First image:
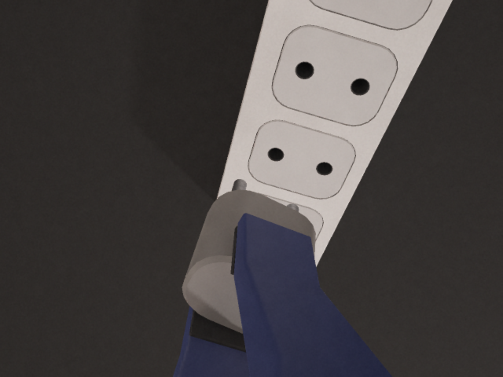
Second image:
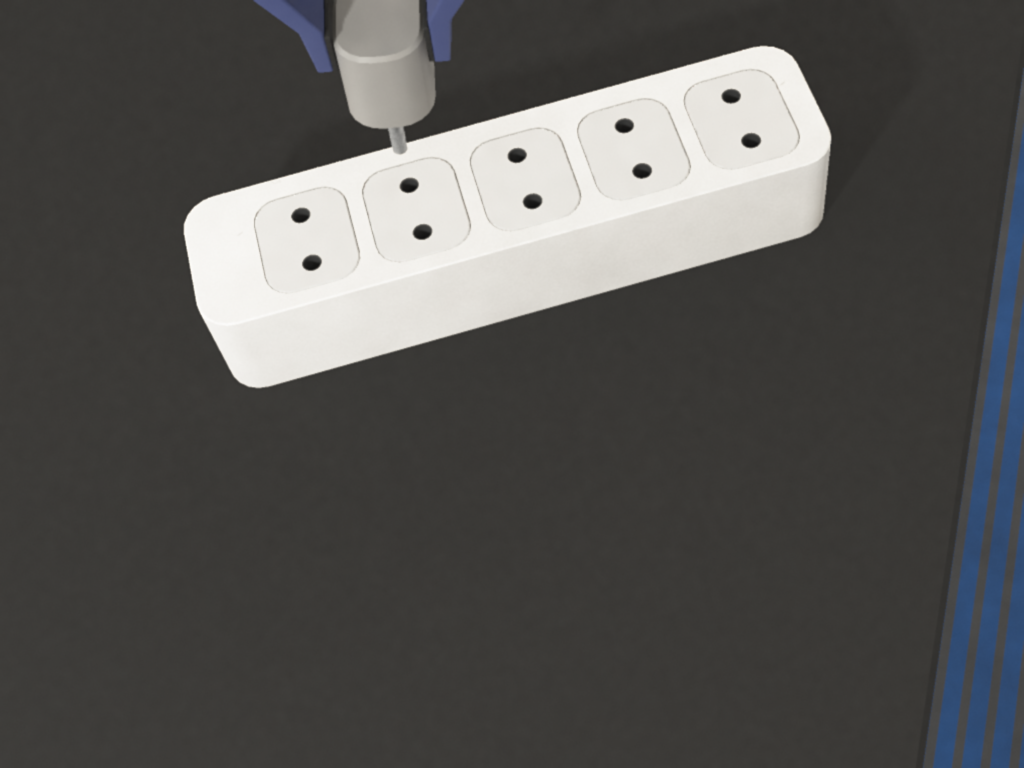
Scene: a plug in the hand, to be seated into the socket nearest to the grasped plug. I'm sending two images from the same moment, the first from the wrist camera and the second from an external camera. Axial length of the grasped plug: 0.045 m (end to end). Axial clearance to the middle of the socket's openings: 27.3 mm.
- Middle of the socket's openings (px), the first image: (300, 161)
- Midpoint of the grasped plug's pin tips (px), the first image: (266, 195)
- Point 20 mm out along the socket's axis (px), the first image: (295, 195)
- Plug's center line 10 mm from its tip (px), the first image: (262, 215)
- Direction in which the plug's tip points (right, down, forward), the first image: [0.15, -0.58, 0.80]
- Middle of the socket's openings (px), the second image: (415, 208)
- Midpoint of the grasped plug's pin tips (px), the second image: (399, 125)
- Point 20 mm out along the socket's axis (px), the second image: (404, 167)
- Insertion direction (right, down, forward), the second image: [0.11, 0.51, 0.85]
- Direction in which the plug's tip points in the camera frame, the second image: [0.07, 0.52, 0.85]
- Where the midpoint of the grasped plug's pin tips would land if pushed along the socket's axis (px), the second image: (415, 182)
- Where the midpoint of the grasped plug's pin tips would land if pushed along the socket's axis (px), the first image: (275, 149)
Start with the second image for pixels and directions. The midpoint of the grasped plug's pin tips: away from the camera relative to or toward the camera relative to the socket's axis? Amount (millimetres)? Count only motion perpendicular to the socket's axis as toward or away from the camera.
10.0 mm away
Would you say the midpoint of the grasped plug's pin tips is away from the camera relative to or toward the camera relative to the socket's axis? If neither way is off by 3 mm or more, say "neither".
Away
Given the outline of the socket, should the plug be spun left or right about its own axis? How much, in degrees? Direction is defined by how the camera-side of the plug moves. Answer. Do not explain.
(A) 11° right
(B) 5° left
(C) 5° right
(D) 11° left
A
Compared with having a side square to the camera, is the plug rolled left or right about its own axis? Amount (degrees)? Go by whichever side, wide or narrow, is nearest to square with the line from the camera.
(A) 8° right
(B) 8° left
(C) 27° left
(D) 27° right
B
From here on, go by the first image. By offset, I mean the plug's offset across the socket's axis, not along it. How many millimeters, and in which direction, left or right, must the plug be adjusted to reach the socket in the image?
9.6 mm, right
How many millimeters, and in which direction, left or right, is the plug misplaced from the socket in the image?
9.6 mm, left
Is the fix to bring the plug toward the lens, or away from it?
Away from the lens, 3.6 mm.
